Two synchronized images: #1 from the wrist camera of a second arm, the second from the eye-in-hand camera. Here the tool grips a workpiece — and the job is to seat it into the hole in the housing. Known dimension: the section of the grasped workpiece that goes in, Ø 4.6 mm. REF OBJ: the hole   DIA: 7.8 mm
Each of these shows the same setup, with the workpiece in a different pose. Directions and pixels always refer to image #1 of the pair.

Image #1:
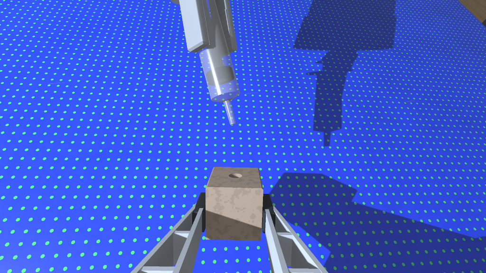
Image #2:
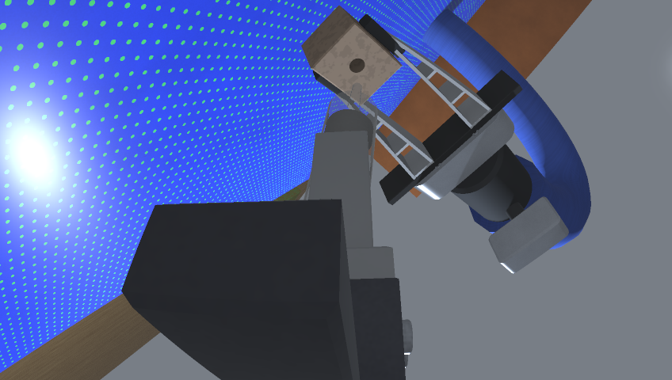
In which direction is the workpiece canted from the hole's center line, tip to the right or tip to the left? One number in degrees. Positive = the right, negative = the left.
+16
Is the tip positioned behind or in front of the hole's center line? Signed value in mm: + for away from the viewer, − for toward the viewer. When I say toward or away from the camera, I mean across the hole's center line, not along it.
+9.9

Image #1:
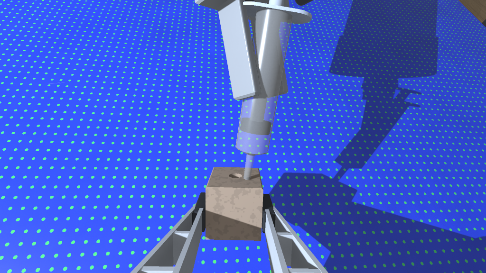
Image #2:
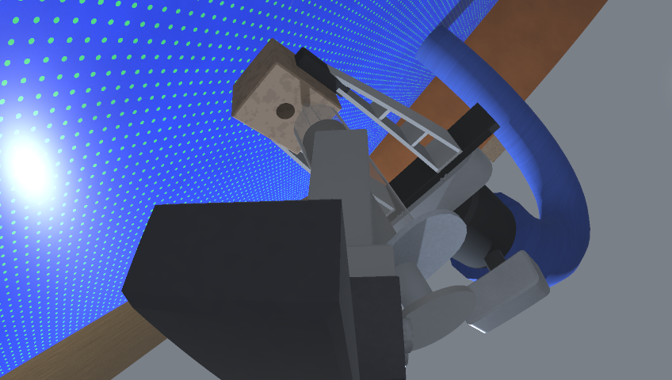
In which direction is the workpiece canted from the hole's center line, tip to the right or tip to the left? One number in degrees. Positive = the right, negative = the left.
-7
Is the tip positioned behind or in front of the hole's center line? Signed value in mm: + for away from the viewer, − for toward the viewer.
-5.5

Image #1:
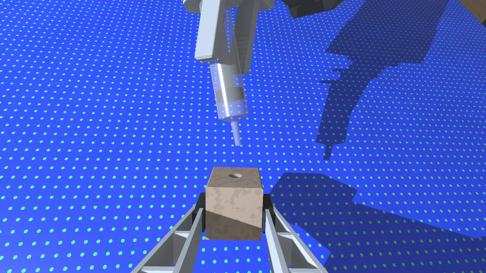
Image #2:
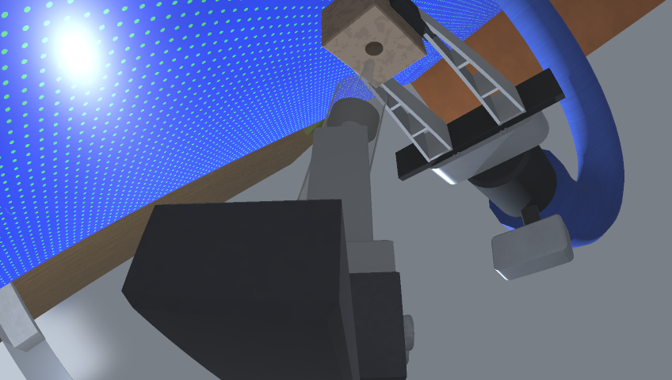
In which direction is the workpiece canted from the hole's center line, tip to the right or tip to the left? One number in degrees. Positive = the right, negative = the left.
+11
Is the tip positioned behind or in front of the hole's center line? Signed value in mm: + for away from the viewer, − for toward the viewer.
+6.3
